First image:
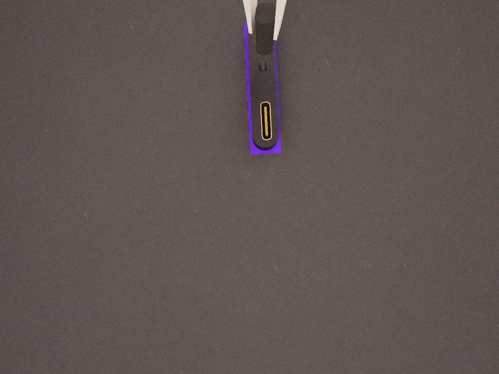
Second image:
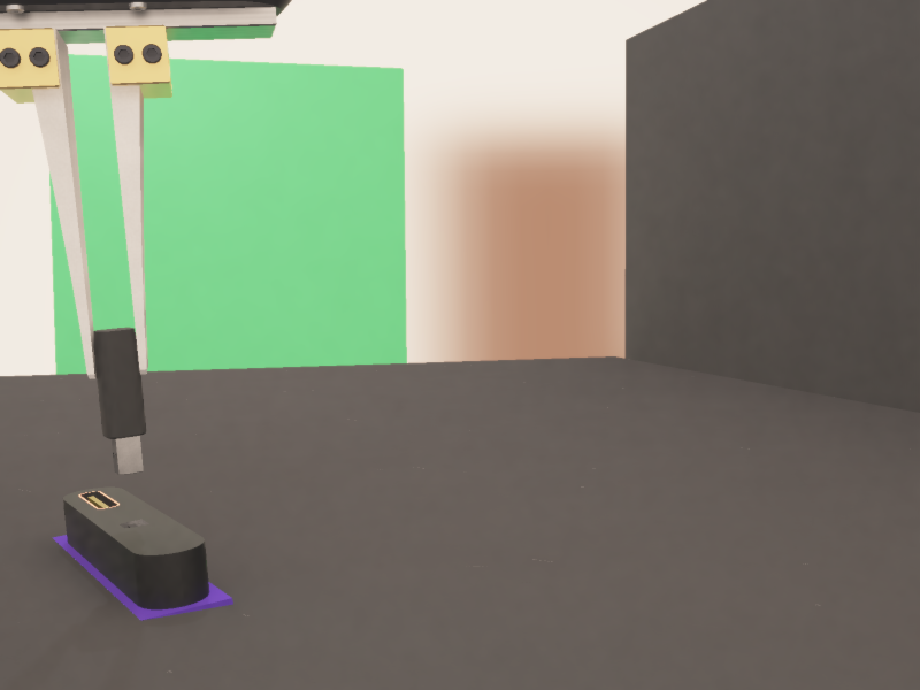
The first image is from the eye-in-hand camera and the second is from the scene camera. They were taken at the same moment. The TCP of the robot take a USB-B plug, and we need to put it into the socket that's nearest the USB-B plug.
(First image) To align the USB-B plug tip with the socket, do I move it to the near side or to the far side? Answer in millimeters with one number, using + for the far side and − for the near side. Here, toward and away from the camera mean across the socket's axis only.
0
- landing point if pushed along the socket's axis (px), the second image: (133, 523)
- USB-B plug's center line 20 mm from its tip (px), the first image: (264, 39)
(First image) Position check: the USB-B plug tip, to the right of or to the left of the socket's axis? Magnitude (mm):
0 mm
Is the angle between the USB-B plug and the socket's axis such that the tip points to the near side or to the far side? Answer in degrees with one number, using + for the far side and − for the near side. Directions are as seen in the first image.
0
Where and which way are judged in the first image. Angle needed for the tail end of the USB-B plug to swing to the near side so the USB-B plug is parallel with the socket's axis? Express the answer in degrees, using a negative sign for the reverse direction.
0
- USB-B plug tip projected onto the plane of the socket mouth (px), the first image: (263, 66)
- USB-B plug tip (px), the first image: (263, 55)
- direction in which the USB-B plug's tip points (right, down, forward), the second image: [0.07, 0.99, 0.10]
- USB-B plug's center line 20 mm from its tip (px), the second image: (122, 409)
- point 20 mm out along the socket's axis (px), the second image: (127, 462)
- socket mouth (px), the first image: (263, 66)
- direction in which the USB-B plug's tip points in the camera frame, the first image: [0.03, 0.01, 1.00]
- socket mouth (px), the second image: (133, 524)
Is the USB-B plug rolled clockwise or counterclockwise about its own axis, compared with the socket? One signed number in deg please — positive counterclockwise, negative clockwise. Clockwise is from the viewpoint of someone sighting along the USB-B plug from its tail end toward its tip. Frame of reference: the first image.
0
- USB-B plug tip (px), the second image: (128, 471)
